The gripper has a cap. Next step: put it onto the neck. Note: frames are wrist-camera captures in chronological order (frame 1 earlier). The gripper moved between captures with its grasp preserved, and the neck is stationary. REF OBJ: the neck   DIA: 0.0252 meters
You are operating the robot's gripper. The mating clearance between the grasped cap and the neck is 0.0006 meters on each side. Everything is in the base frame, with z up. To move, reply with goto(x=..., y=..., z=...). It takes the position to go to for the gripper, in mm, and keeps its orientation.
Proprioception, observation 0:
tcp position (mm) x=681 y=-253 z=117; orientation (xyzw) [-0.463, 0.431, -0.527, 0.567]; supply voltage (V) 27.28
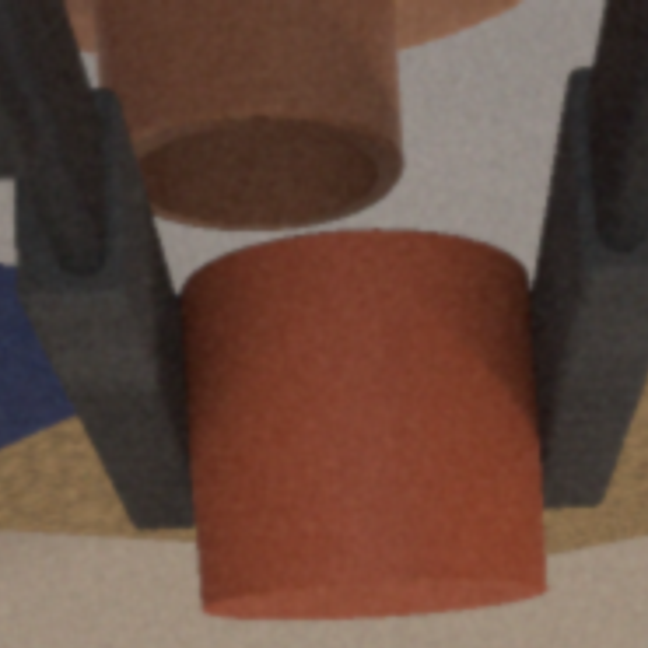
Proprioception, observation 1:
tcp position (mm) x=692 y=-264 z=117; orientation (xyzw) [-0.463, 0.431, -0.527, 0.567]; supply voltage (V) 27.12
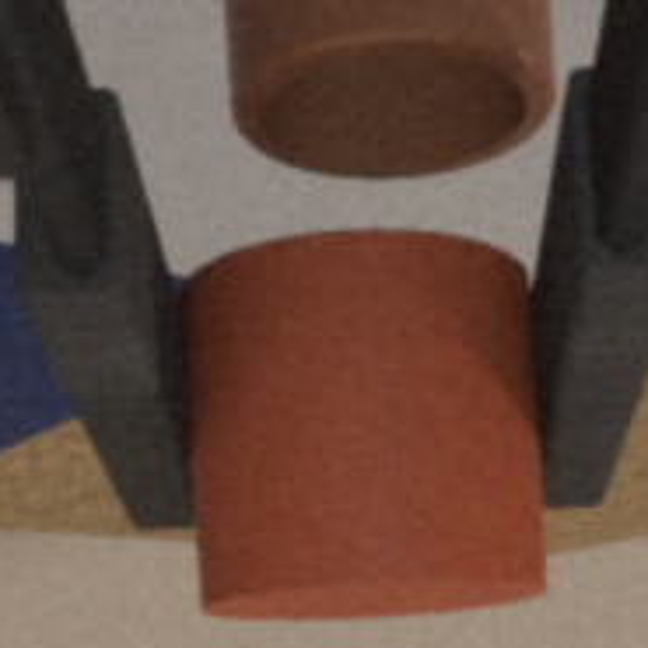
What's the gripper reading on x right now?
692 mm
